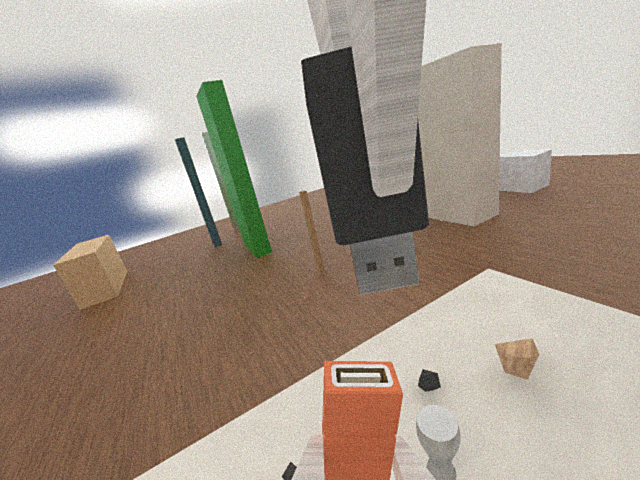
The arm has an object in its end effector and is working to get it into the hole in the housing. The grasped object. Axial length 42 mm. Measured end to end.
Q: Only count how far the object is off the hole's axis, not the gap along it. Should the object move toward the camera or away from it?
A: away
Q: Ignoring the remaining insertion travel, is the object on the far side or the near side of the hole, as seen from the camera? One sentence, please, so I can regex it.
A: It is on the near side.
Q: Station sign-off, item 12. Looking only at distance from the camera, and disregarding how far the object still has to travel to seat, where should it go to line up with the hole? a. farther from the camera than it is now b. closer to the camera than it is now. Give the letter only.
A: a
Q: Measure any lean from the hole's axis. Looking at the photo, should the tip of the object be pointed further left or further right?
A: It should be pointed further left.
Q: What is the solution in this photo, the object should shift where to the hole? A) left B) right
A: A
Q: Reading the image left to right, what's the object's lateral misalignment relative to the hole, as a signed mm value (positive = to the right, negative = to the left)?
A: +3.6 mm
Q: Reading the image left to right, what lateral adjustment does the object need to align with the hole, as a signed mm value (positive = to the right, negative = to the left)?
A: -3.6 mm
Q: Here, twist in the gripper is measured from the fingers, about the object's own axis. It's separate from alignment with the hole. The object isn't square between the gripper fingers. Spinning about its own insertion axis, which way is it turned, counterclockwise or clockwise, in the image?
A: clockwise
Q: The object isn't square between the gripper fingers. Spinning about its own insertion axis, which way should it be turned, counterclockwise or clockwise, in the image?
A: counterclockwise
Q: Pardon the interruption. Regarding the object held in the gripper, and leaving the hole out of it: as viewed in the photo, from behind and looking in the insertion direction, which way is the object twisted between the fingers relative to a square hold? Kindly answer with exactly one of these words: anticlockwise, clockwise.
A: clockwise
